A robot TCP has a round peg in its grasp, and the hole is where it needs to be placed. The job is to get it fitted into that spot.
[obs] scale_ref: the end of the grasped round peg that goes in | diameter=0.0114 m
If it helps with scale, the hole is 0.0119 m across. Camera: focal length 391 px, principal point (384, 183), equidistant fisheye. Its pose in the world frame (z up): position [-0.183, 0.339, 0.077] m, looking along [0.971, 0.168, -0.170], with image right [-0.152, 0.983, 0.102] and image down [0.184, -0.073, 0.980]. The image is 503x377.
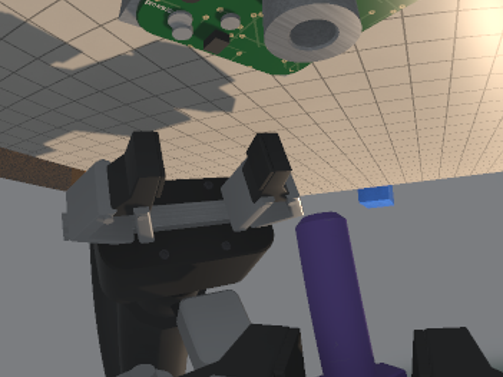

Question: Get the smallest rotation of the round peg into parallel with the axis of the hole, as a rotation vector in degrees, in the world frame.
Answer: [0, 0, 0]
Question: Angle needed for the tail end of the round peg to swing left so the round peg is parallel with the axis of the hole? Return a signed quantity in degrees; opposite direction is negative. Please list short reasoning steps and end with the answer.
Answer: Tip at (319, 216)
30 mm back along its center line: (345, 351)
If it were straight, that would be at (345, 351)
The difference has a component of 0.2 px right
At about 4.68 px/mm, that's 0.2 / 4.68 = 0.0 mm
Its tail end leans asin(0.0 / 30) = 0° that way
So: 0
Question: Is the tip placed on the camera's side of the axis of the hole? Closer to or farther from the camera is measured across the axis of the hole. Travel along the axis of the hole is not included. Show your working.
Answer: Tip at (319, 216), hole at (313, 35)
Gap along the axis ≈ 44.9 mm
Pushed straight in, it lands at (295, 45)
Its miss has a component of 7.1 px away from the camera
Scale that way ≈ 2.25 px/mm
Offset = 7.1 / 2.25 = 3.2 mm
So: No
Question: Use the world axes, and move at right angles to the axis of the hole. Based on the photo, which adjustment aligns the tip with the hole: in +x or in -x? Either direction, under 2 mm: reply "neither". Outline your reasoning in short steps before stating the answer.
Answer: Move right ≈ 4.9 mm, along [-0.03, 1.00, -0.09]
Move away from the camera ≈ -3.1 mm, along [1.00, 0.04, 0.07]
x: 4.9 × -0.03 + -3.1 × 1.0 = -3.2 mm
So: -x
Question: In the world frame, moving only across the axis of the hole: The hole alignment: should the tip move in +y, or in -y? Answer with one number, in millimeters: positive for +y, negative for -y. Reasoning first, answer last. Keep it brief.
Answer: Move right ≈ 4.9 mm, along [-0.03, 1.00, -0.09]
Move away from the camera ≈ -3.1 mm, along [1.00, 0.04, 0.07]
y: 4.9 × 1.0 + -3.1 × 0.04 = 4.8 mm
So: 4.8
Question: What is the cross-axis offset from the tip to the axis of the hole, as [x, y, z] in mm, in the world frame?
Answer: [-3.3, 4.7, -0.7]
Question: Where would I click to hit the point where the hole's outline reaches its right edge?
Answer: (336, 32)
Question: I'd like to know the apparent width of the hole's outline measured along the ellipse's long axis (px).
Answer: 47 px
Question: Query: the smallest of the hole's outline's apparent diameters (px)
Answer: 27 px
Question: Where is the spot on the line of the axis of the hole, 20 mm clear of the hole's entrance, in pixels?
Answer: (323, 104)
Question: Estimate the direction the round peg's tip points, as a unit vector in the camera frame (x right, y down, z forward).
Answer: [-0.20, -0.95, 0.23]
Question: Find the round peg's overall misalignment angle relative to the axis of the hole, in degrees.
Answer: 0 degrees
